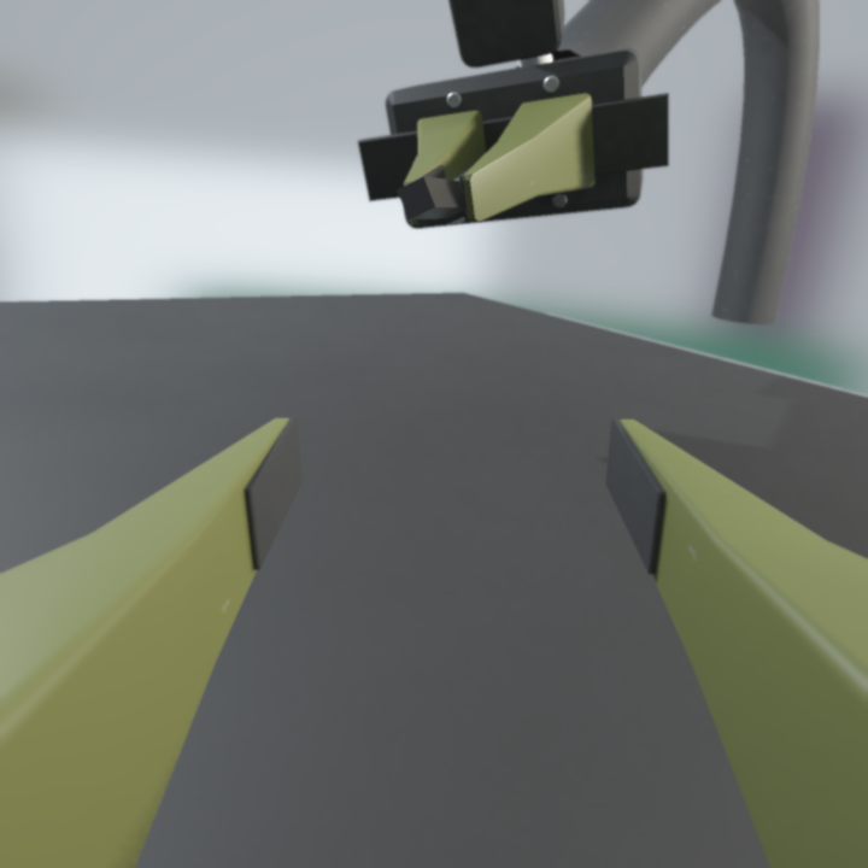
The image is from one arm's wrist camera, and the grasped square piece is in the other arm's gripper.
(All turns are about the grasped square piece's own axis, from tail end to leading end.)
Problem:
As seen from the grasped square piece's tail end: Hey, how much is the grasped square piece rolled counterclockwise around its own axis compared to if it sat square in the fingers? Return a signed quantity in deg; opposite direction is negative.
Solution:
-17
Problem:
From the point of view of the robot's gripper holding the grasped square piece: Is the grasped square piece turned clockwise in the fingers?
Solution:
Yes
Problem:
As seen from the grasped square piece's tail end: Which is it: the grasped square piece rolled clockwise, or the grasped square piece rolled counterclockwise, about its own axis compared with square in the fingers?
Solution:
Clockwise
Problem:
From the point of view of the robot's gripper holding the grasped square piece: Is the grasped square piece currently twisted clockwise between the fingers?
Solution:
Yes
